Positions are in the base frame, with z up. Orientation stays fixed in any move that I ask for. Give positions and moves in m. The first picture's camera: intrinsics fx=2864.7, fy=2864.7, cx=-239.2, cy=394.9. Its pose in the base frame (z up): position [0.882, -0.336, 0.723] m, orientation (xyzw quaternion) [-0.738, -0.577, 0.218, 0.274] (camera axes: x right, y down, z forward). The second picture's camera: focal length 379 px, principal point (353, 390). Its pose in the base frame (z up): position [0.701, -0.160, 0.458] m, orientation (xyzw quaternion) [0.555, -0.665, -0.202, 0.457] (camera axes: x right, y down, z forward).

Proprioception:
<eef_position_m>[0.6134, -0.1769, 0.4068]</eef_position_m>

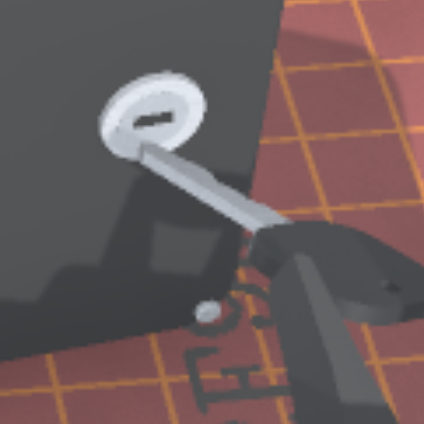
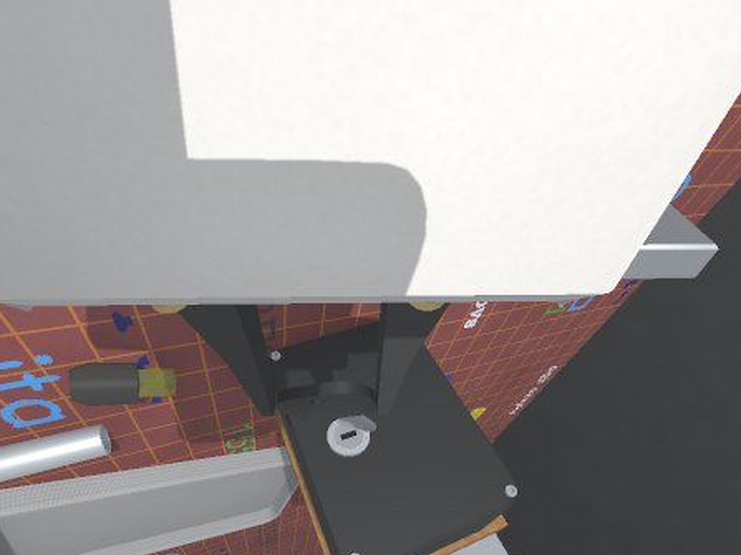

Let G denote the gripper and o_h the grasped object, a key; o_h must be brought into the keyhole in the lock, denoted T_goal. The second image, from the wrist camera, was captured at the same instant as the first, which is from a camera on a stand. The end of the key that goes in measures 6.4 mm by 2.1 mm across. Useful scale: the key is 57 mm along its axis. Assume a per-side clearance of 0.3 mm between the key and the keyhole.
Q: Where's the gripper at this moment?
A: [0.6134, -0.1769, 0.4068]
